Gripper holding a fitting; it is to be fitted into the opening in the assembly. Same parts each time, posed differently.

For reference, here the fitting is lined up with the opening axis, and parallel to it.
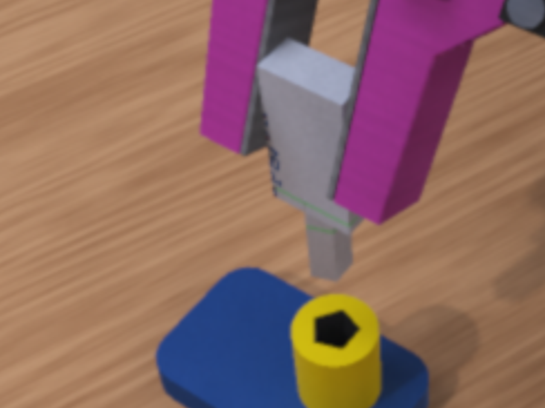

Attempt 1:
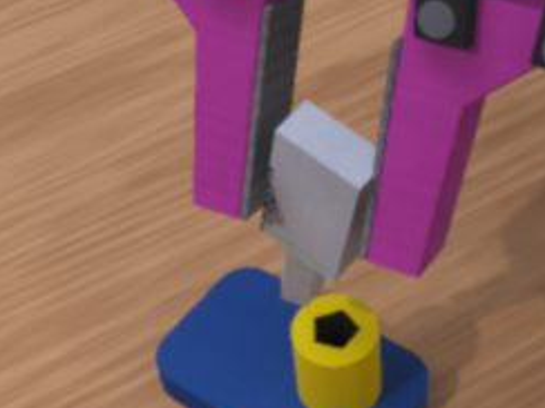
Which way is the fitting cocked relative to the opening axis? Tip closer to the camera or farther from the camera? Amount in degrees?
Farther, 11°

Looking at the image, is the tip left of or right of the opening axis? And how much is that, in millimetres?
Left, 5 mm
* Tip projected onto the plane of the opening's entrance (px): (304, 334)

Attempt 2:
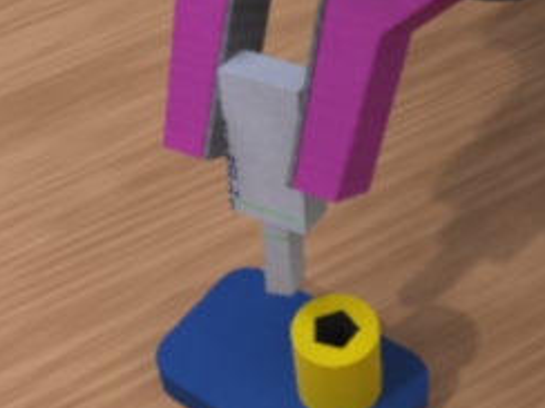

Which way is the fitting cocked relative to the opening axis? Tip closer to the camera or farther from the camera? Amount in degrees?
Closer, 11°

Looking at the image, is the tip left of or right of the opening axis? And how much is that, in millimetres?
Left, 7 mm
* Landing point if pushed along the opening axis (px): (286, 302)

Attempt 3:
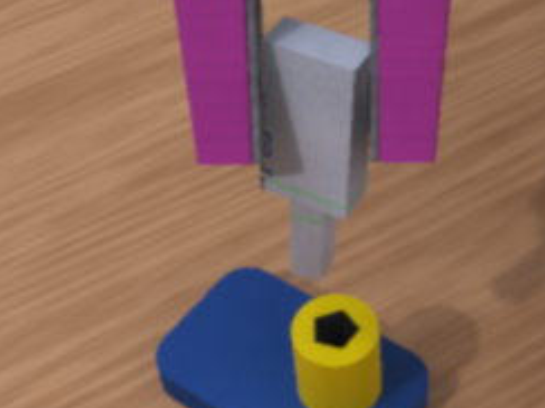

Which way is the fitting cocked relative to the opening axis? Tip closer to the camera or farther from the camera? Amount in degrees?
Closer, 6°

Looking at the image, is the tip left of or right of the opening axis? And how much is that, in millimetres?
Left, 3 mm
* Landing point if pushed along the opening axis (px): (317, 340)

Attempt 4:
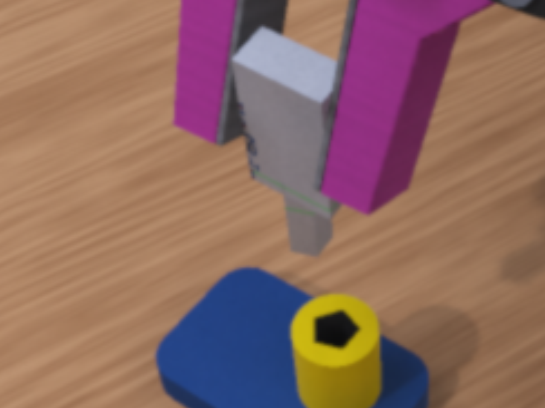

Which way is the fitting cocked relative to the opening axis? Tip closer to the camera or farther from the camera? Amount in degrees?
Farther, 7°

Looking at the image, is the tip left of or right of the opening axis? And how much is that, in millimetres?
Left, 3 mm
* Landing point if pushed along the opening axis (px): (318, 324)

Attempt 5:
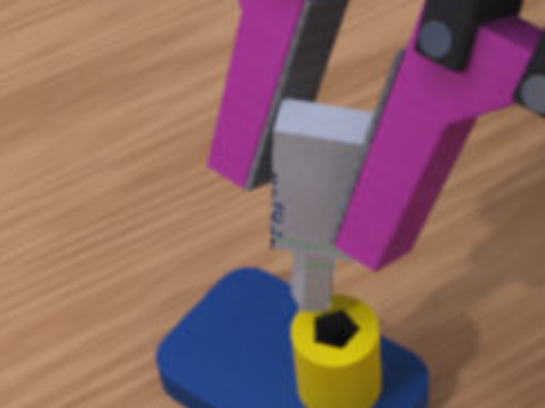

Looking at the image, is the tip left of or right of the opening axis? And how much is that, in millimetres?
Left, 3 mm
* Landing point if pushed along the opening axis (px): (314, 310)

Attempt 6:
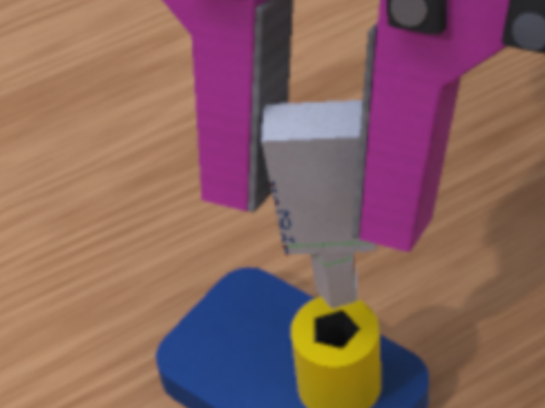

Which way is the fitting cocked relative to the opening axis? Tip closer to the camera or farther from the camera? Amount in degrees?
Farther, 3°

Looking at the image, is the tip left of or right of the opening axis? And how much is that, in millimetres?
Right, 1 mm
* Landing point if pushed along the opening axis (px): (341, 321)

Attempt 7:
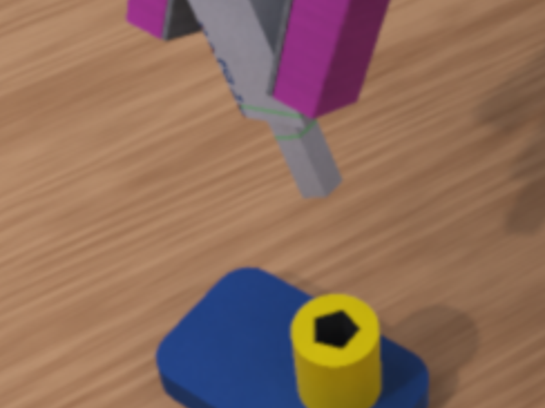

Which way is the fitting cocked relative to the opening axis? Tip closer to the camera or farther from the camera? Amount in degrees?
Closer, 14°

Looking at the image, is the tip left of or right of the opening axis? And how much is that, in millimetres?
0 mm
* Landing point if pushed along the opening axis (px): (329, 277)
